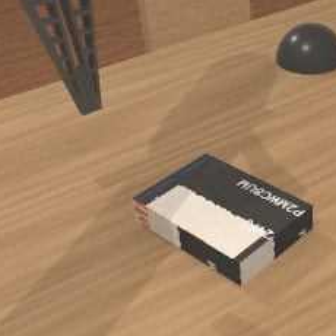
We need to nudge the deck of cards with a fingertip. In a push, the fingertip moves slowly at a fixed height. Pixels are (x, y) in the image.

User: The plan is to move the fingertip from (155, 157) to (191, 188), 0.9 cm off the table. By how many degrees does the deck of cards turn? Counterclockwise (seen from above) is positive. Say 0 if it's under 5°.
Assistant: 0
